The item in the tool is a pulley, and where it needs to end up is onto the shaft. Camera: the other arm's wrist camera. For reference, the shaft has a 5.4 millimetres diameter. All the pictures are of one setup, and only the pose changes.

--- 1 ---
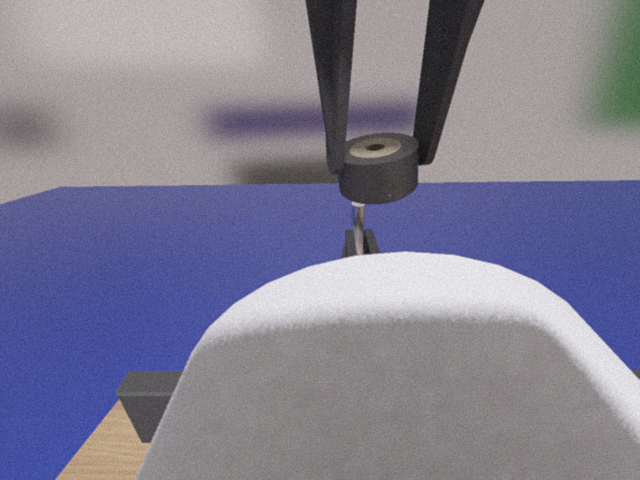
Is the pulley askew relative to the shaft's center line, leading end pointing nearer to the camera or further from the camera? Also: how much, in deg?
Further, 5 degrees
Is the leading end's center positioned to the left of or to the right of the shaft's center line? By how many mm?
Right, 7.1 mm
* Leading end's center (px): (378, 185)
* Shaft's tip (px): (358, 203)
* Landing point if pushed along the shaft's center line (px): (376, 204)
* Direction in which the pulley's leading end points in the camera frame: [0.16, 0.81, 0.57]

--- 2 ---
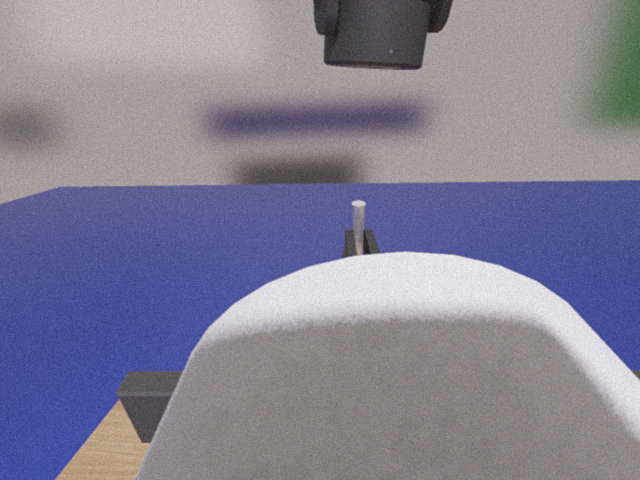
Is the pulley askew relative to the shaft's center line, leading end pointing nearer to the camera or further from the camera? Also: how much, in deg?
Nearer, 6 degrees
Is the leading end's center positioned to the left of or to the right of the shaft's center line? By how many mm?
Right, 2.5 mm
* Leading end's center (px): (371, 67)
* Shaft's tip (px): (358, 203)
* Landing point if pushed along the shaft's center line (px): (364, 210)
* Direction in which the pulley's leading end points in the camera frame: [-0.05, 0.90, 0.43]

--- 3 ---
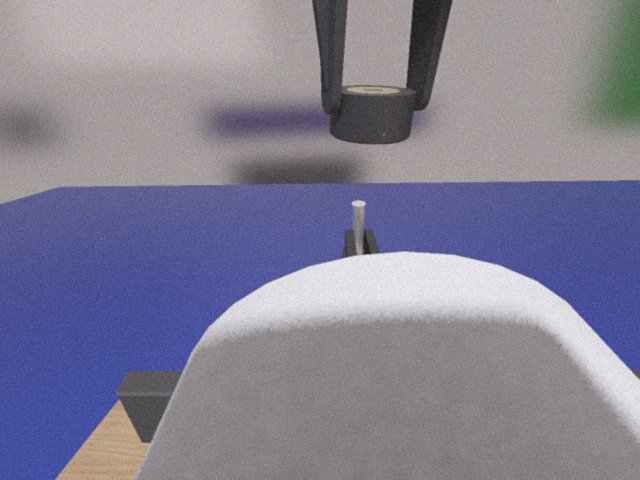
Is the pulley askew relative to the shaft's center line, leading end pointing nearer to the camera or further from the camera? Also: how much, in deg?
Nearer, 1 degree
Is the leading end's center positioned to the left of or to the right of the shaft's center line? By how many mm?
Right, 2.9 mm
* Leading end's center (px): (369, 134)
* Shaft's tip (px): (358, 203)
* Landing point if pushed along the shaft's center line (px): (366, 197)
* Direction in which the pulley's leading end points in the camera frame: [-0.02, 0.86, 0.51]

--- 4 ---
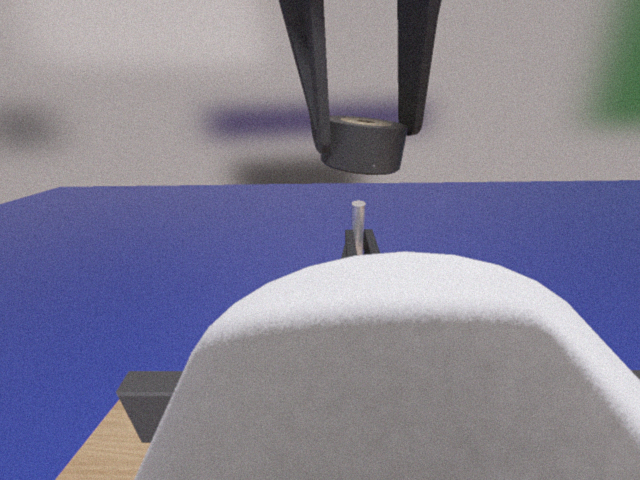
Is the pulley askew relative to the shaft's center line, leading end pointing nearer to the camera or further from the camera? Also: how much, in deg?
Nearer, 6 degrees
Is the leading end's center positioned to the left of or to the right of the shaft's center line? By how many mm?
Left, 0.1 mm
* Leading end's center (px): (359, 164)
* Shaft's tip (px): (358, 203)
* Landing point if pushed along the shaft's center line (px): (358, 203)
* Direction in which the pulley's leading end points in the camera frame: [-0.09, 0.89, 0.44]

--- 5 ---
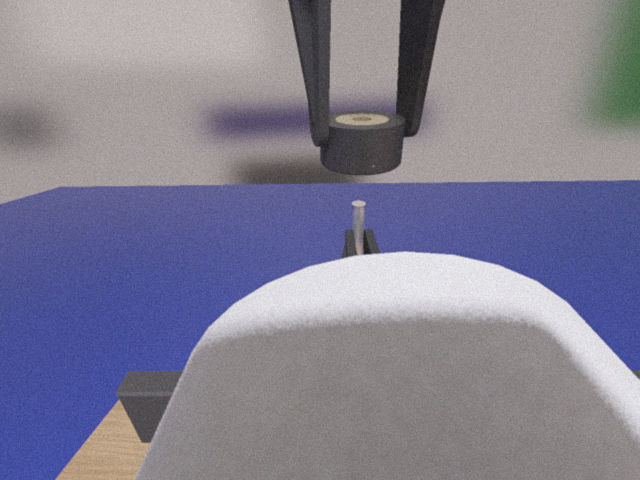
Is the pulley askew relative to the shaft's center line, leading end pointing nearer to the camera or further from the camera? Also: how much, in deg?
0 degrees
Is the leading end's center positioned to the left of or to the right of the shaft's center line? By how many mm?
0.0 mm
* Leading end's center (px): (360, 161)
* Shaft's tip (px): (358, 203)
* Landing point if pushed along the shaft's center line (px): (358, 203)
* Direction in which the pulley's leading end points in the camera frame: [0.02, 0.85, 0.52]

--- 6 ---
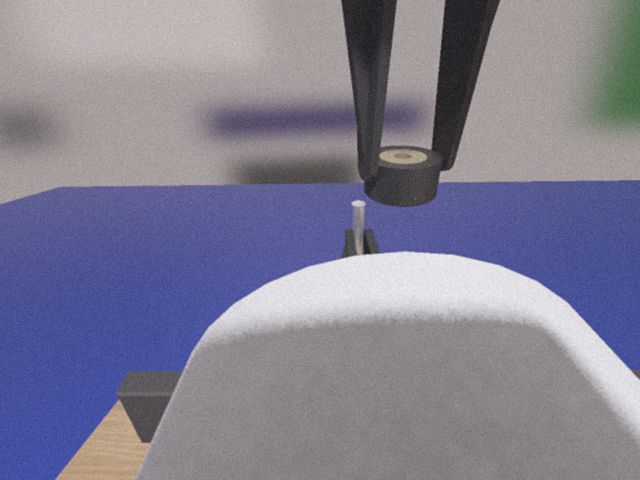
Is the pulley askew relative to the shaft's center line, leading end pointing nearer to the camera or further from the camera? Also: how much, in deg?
0 degrees
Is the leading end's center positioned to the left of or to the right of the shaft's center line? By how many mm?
Right, 16.0 mm
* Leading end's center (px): (399, 192)
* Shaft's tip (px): (358, 203)
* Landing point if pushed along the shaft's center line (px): (399, 193)
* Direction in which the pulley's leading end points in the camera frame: [0.03, 0.85, 0.53]

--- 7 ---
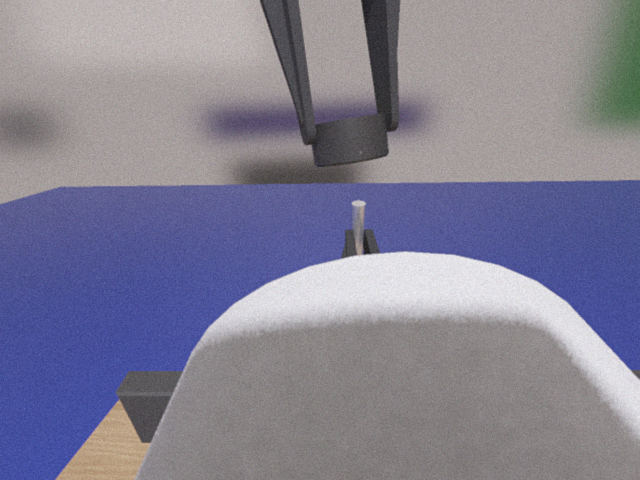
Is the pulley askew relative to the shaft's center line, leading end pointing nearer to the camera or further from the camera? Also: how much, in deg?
Nearer, 14 degrees
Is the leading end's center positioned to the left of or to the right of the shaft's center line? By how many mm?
Left, 3.3 mm
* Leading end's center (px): (351, 160)
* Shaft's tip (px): (358, 203)
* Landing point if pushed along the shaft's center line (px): (350, 194)
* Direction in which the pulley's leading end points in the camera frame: [0.15, 0.95, 0.29]
